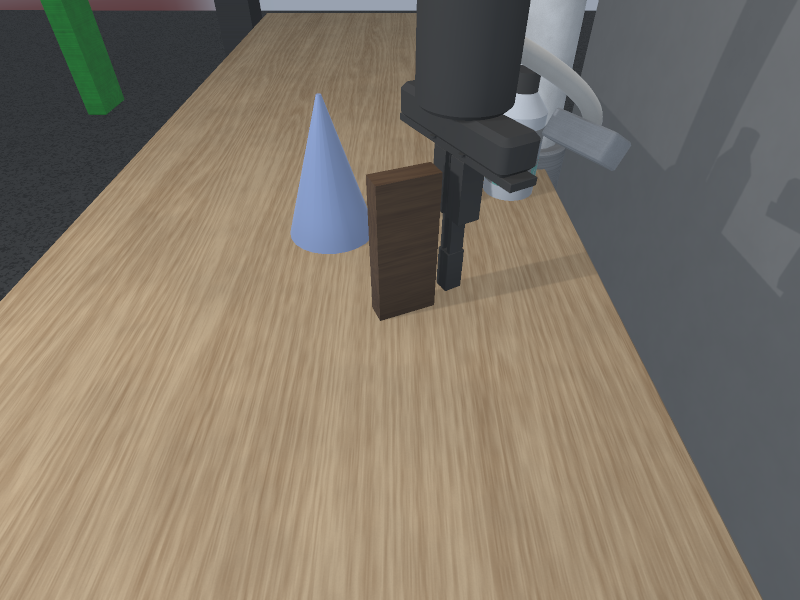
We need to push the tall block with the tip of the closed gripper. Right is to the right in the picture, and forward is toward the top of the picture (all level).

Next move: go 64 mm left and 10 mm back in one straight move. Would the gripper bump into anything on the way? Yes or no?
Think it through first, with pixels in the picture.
Path of the gripper's tip: [448, 284] to [371, 291]
Height above the table: 6 mm to 6 mm
After 12 mm, a finger hits the tall block at [431, 208].
Answer: Yes
